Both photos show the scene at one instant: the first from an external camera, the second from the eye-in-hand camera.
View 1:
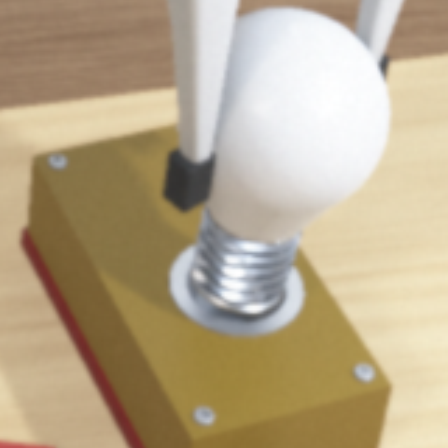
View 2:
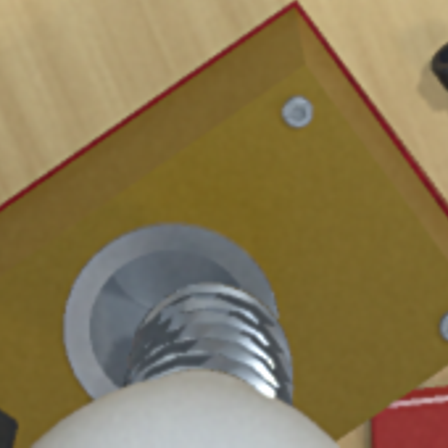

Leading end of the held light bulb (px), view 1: (236, 280)
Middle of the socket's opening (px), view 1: (236, 285)
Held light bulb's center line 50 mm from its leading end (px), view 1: (276, 135)
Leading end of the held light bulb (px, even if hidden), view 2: (211, 360)
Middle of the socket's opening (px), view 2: (171, 328)
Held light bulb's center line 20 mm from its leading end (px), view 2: (203, 439)
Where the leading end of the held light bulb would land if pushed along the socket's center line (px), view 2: (212, 326)
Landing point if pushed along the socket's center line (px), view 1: (233, 303)

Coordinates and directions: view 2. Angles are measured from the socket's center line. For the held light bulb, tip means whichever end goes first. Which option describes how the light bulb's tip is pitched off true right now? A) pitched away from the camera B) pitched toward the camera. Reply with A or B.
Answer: A

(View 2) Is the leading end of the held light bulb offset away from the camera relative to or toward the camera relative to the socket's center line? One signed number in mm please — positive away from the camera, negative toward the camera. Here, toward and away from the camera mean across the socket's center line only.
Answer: -0.6

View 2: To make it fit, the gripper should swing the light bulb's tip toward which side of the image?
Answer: Left

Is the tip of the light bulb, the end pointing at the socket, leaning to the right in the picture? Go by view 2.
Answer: Yes
